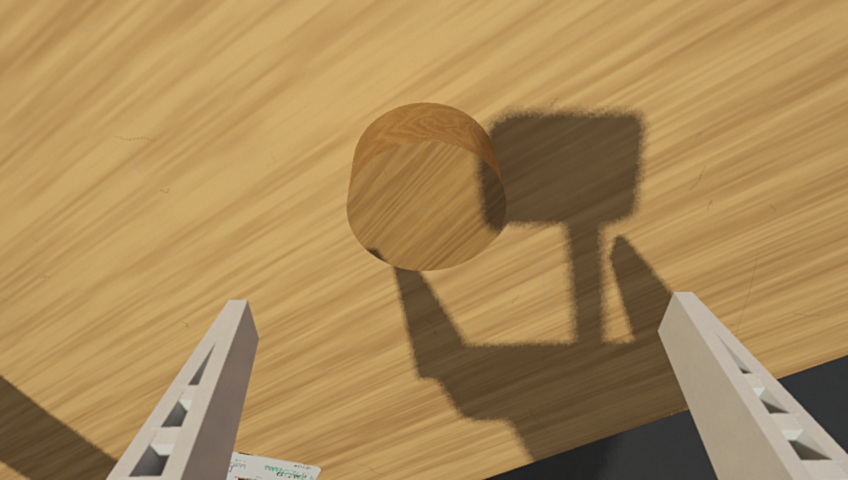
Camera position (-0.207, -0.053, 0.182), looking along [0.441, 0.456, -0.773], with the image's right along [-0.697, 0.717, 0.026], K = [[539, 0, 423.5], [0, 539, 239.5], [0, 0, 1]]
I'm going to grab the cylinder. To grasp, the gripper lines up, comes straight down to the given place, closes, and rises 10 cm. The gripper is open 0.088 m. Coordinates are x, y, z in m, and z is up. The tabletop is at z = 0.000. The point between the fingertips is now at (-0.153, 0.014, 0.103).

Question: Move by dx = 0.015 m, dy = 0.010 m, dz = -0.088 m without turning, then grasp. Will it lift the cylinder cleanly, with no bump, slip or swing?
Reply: Yes

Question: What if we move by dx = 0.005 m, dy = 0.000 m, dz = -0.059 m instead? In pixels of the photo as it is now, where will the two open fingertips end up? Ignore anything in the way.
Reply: (287, 181) and (578, 177)

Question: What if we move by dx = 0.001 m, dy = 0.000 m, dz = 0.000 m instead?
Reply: (250, 323) and (660, 315)

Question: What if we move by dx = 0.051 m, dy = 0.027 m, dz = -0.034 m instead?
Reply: (260, 358) and (529, 352)

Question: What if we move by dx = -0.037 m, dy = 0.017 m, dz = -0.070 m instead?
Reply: (422, 107) and (716, 103)

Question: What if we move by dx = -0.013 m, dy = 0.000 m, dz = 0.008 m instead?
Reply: (284, 314) and (742, 306)

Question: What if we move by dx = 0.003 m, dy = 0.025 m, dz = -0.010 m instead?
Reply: (342, 342) and (689, 335)

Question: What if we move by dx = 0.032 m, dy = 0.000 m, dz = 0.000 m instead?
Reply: (180, 387) and (548, 380)
